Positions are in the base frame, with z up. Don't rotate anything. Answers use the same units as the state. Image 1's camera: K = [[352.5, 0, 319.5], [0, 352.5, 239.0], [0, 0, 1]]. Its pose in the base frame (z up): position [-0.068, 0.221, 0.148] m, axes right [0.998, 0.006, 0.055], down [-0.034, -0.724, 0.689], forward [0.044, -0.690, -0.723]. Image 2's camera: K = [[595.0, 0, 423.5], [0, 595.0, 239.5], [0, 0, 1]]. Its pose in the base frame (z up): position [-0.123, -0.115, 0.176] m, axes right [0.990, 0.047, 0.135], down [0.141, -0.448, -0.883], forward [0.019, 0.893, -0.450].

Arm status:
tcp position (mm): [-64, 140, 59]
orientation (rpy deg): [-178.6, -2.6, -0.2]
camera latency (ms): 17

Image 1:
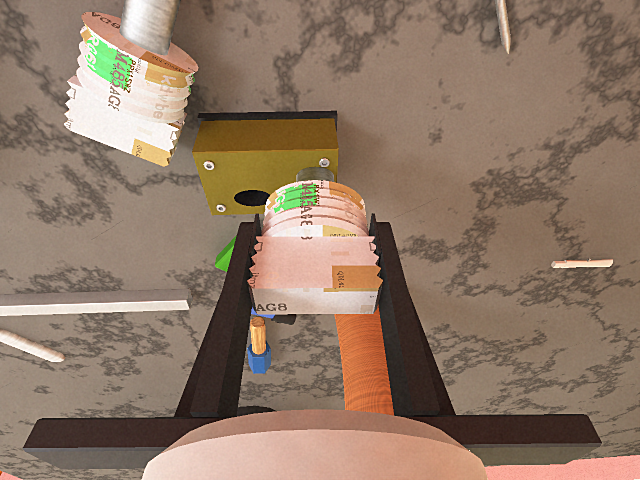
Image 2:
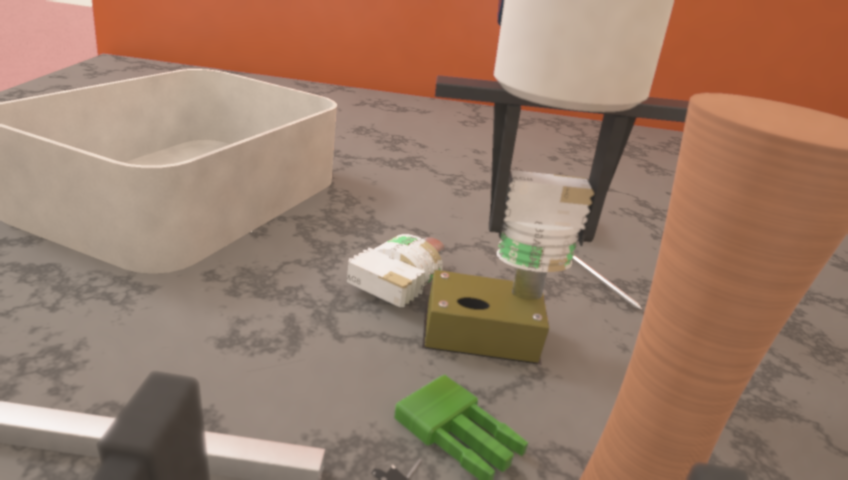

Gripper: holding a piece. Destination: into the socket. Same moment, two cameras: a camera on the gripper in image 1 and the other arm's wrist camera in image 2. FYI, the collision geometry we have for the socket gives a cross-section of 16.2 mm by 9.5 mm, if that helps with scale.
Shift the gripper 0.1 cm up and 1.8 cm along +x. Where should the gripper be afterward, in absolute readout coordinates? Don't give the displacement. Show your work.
Now at [-64, 140, 59]
Move by [18, 0, 1]
x: -64 + 18 = -46
y: 140 + 0 = 140
z: 59 + 1 = 60
Answer: [-46, 140, 60]
